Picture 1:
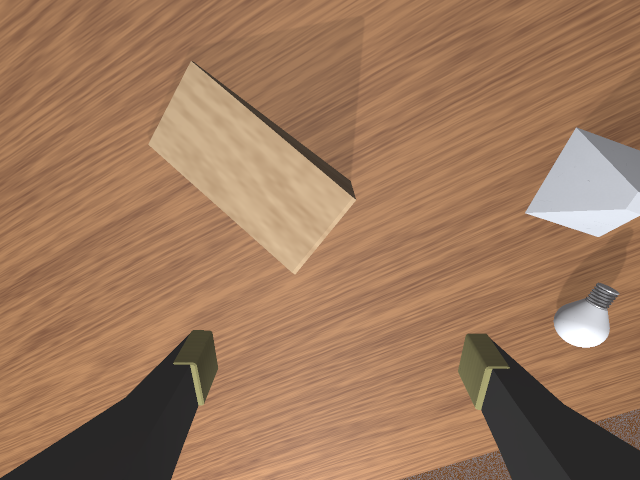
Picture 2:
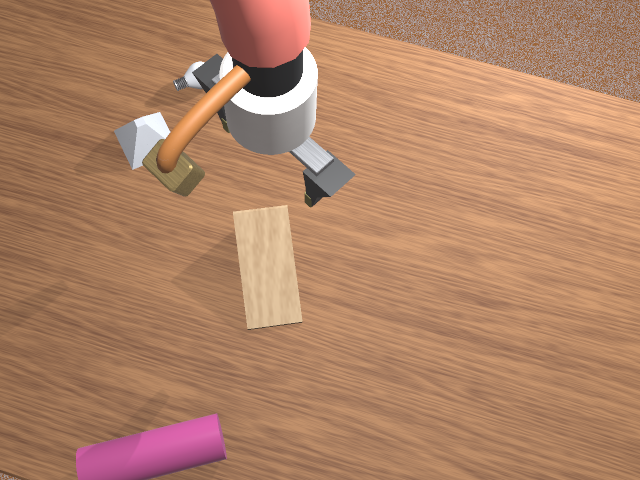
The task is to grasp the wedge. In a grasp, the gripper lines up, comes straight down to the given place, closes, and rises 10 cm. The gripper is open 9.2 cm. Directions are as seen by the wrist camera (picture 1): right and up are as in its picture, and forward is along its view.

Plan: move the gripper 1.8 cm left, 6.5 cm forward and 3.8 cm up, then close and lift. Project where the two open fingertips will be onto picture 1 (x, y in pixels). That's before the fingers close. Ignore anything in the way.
(221, 246) and (380, 247)

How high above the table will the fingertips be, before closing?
1.3 cm

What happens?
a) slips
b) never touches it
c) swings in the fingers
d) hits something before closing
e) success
a

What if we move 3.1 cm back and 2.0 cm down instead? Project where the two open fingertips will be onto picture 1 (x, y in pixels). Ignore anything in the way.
(181, 456) and (508, 462)

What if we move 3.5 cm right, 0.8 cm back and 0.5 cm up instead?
(307, 345) and (572, 348)

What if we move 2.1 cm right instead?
(270, 350) and (516, 353)

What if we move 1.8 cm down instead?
(215, 398) and (461, 401)

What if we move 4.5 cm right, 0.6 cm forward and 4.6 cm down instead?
(333, 461) and (569, 465)

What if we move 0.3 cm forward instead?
(218, 347) and (457, 350)

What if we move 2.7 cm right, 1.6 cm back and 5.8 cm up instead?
(282, 189) and (565, 190)

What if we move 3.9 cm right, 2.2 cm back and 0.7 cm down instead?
(320, 396) and (621, 401)
